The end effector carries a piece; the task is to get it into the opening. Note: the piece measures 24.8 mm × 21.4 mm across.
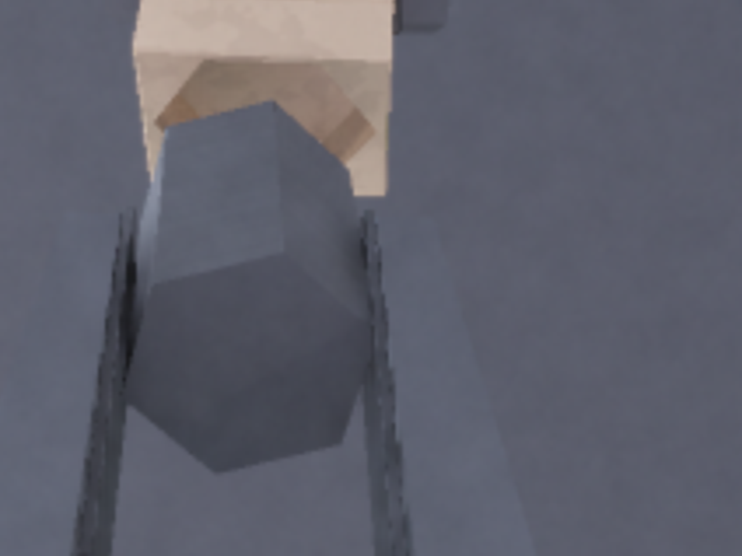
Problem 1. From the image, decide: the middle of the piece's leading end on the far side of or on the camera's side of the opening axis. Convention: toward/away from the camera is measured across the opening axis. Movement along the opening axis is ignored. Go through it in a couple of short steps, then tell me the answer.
Leading end at (244, 195), opening at (264, 127)
Gap along the axis ≈ 9.5 mm
Pushed straight in, it lands at (251, 131)
Its miss has a component of 5.5 px away from the camera
Scale that way ≈ 5.37 px/mm
Offset = 5.5 / 5.37 = 1.0 mm
Final answer: far side

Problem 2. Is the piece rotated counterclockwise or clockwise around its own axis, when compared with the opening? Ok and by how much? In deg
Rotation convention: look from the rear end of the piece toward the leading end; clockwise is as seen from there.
counterclockwise, 14 degrees

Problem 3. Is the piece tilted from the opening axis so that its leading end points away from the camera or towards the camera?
away
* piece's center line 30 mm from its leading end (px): (248, 337)
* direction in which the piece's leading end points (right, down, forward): [-0.02, -0.35, 0.94]
